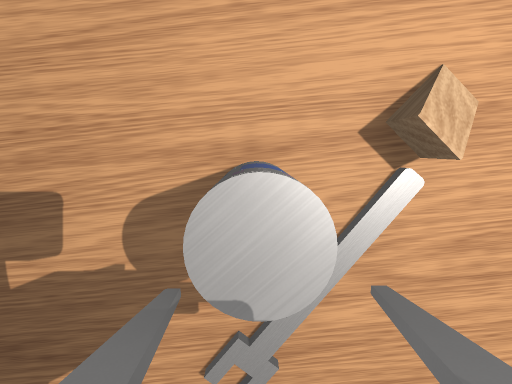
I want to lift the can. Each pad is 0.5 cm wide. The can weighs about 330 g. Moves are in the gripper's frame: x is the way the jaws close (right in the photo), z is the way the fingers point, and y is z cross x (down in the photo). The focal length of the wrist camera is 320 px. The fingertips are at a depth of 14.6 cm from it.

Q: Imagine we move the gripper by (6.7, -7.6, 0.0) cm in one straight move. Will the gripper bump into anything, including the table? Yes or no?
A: Yes

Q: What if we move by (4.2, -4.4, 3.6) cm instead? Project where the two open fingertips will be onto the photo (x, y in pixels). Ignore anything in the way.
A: (268, 186) and (424, 184)

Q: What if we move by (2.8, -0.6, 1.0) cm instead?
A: (242, 269) and (420, 266)

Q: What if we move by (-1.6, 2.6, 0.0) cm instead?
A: (148, 345) and (334, 342)
